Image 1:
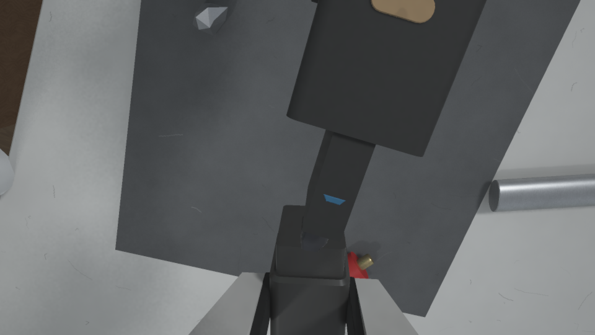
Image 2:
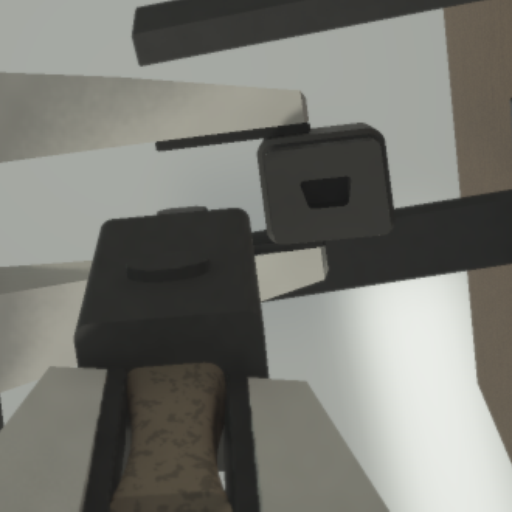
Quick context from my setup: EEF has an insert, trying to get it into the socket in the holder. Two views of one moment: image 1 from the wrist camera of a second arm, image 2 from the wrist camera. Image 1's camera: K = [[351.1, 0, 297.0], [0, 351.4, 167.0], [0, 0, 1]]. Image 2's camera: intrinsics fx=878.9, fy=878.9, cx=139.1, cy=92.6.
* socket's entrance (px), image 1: [311, 224]
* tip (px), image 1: [310, 244]
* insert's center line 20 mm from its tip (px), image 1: [349, 127]
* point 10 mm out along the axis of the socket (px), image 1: [313, 185]
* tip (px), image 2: [183, 215]
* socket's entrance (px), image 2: [327, 193]
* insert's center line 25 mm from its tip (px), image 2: [180, 295]
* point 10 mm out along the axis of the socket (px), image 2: [329, 201]
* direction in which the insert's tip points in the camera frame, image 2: [0.06, -0.25, 0.97]
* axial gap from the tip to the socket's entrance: 9.5 mm
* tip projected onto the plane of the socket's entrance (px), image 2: [191, 206]
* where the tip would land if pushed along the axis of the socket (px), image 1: [308, 290]
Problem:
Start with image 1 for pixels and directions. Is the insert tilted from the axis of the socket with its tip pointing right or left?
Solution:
left
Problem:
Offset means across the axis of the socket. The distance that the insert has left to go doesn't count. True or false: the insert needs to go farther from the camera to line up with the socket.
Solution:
True
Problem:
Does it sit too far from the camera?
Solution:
No.
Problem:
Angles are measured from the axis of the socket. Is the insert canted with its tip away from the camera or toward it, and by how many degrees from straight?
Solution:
Tip toward the camera, 4°
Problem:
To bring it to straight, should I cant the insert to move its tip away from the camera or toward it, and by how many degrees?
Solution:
Tip away from the camera, 4°
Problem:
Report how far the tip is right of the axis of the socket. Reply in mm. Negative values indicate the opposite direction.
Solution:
-0.1
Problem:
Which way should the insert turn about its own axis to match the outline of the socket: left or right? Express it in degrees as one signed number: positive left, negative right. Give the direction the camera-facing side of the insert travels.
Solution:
-2
